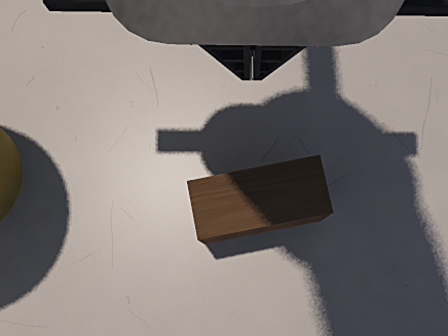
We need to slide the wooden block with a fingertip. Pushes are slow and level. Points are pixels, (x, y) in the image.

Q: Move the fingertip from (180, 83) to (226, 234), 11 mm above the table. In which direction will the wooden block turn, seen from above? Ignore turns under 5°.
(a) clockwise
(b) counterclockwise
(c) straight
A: b
